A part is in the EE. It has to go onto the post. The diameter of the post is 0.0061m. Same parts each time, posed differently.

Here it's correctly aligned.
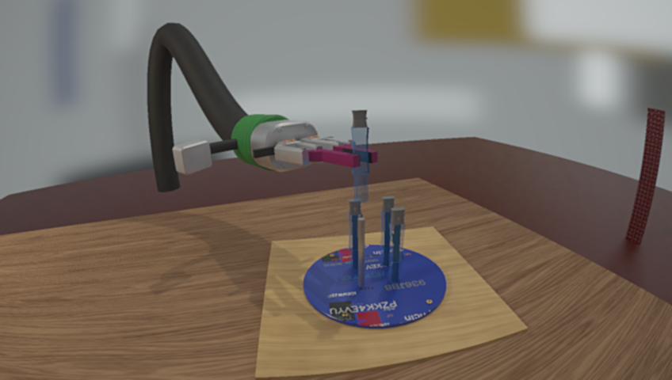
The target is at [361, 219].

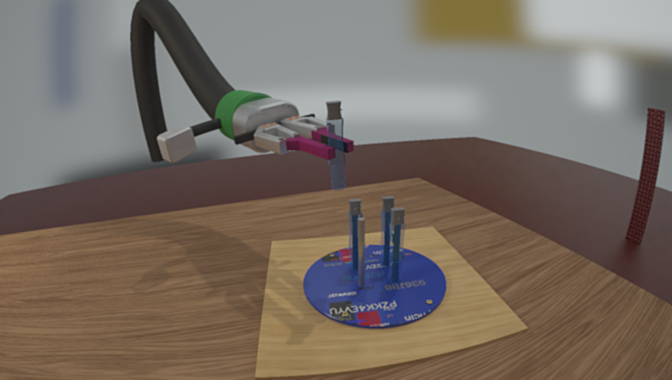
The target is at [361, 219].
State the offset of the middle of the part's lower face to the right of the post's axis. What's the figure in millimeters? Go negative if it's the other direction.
-19.2
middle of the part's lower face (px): [338, 187]

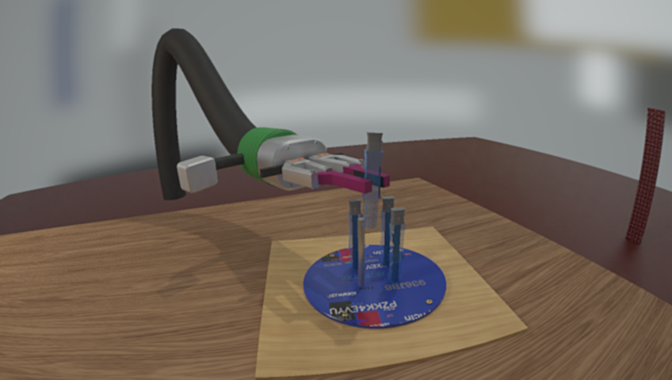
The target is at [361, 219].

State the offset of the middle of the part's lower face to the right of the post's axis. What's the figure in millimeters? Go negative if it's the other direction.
+6.9
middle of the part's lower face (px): [369, 226]

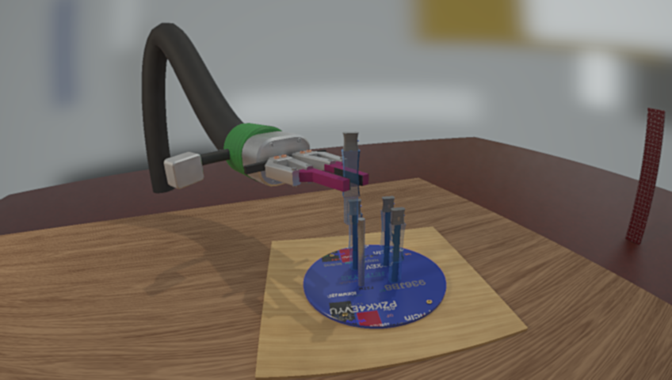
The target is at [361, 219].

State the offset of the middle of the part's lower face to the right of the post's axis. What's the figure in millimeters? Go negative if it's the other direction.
-8.8
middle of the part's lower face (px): [351, 222]

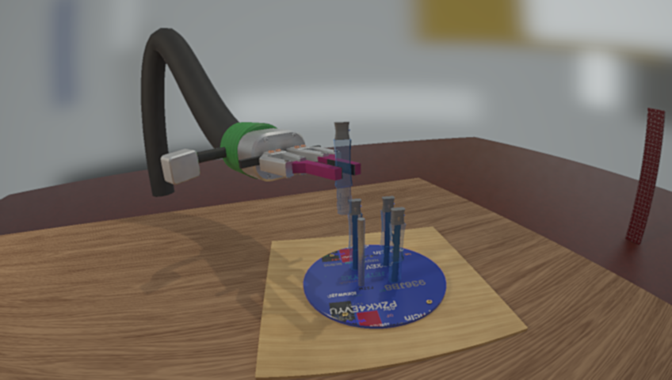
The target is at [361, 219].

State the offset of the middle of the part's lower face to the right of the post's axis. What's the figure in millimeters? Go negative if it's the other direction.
-14.3
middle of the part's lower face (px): [344, 212]

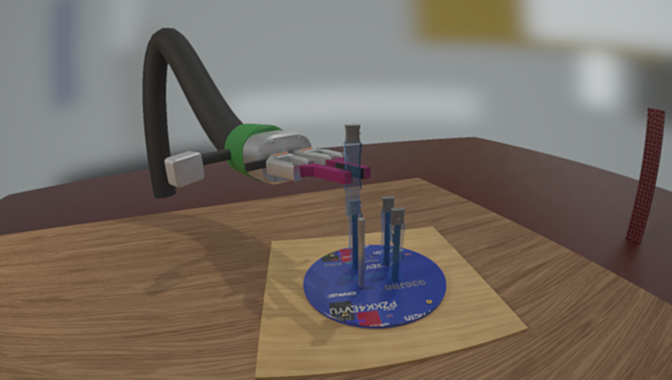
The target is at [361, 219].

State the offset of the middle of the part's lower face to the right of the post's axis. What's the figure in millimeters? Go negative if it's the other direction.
-7.4
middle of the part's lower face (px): [352, 215]
